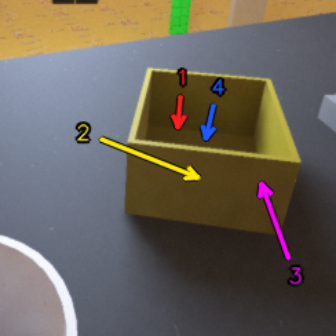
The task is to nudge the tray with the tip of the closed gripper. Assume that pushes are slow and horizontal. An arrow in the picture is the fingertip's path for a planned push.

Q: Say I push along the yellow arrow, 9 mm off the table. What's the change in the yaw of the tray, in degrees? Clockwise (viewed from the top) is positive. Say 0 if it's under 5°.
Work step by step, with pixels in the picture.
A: The push goes from [101, 139] to [197, 177].
In the picture, it goes mostly right.
The center of mass is at [203, 146]. Projected to the push's height, it's at [201, 160].
The push's line passes below the center of mass.
Pushing right, below the center of mass, turns it counterclockwise.
Answer: -18
